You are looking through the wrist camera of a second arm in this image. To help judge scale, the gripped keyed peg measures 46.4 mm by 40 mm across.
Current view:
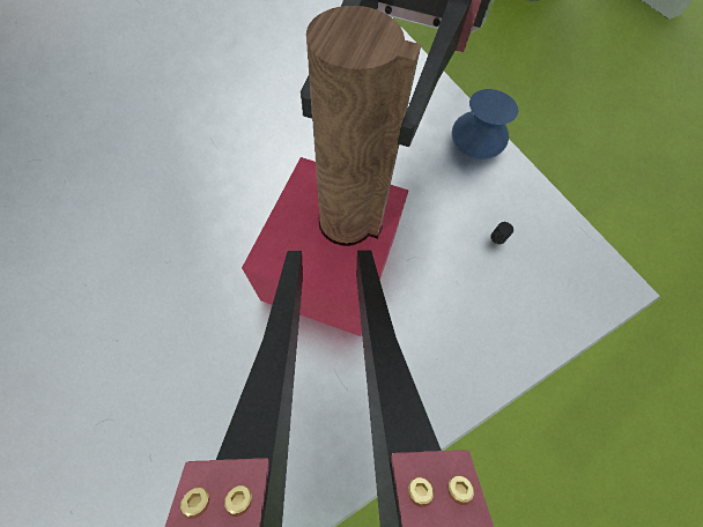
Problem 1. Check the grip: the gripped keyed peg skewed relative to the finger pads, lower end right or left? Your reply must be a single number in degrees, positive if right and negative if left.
0

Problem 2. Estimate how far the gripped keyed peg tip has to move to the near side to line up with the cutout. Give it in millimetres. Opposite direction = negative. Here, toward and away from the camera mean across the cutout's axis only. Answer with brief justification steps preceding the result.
Lower end at x=346, y=219, cutout at x=346, y=221
Gap along the axis ≈ 2.4 mm
Pushed straight in, it lands at x=346, y=221
Its miss has a component of 0.0 px to the far side
Scale that way ≈ 1.13 px/mm
Offset = 0.0 / 1.13 = 0.0 mm
Answer: 0.0

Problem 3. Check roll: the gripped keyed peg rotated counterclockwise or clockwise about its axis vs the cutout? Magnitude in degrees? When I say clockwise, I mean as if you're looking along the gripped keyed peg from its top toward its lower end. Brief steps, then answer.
Across its lower end, its midline runs from x=317, y=210 to x=375, y=229
Matched to the cutout, that would run from x=317, y=210 to x=375, y=229
So it's rolled about 0°
Answer: 0°

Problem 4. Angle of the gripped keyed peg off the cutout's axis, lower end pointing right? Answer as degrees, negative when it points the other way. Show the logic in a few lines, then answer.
Lower end at x=346, y=219
50 mm back along its center line: x=348, y=178
If it were straight, that would be at x=348, y=178
The difference has a component of 0.0 px right
At about 1.58 px/mm, that's 0.0 / 1.58 = 0.0 mm
Its top leans asin(0.0 / 50) = 0° that way
Answer: 0

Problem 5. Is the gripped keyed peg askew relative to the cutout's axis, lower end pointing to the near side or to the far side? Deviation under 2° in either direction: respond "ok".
ok

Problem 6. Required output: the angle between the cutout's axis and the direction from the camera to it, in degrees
31°
